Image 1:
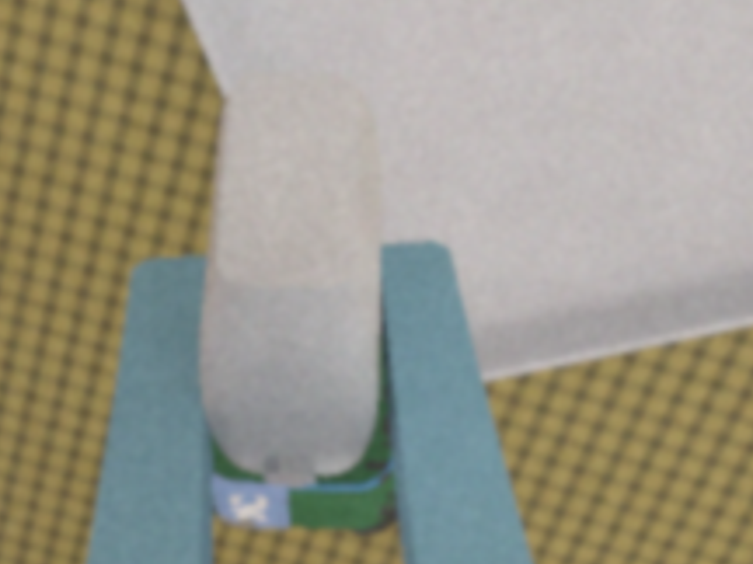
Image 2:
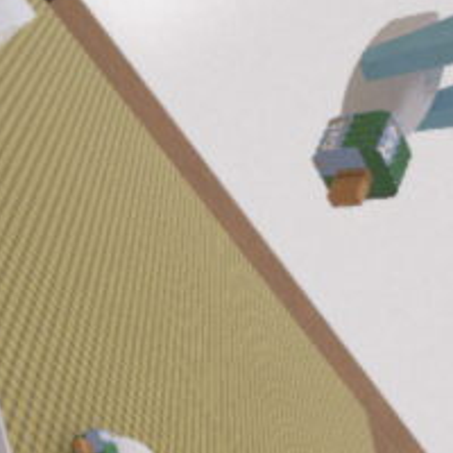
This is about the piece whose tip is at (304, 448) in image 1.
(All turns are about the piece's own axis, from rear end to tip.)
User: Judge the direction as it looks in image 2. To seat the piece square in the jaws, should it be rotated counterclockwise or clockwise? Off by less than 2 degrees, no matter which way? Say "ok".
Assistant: clockwise
